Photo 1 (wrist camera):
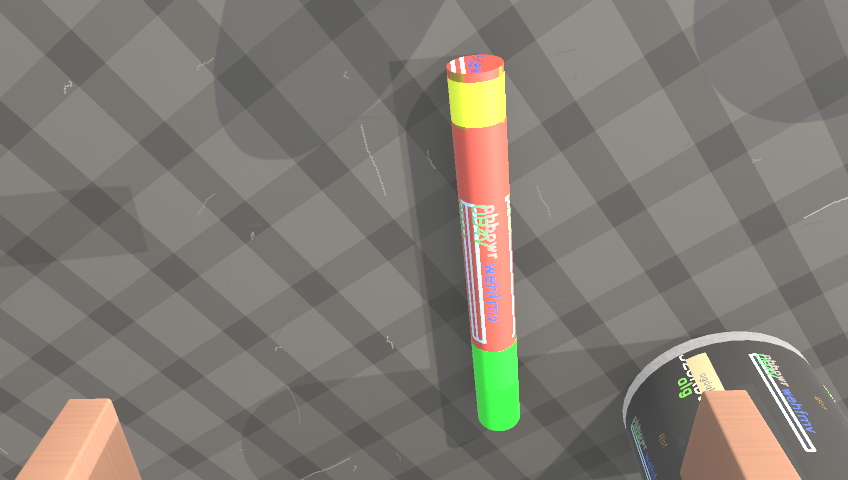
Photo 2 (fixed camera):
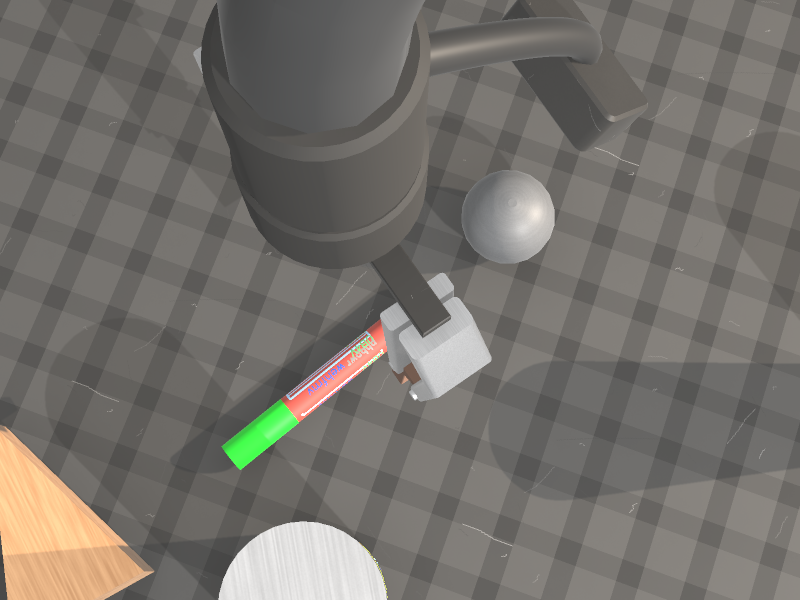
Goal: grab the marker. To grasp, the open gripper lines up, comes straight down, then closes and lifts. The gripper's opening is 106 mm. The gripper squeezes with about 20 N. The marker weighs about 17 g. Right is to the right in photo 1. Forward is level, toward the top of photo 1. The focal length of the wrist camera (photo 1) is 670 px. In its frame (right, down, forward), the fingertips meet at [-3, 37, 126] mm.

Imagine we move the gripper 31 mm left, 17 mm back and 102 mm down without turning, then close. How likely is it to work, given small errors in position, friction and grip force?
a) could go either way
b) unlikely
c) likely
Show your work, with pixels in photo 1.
Open fingertips: [163, 233] and [483, 227]
Their height above the table: 4 mm
Way in: a finger hits the marker at [490, 277].
Answer: b

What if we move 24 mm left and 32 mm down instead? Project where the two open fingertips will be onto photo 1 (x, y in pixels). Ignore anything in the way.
[74, 330] and [536, 323]

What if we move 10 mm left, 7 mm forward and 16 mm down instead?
[97, 357] and [620, 350]
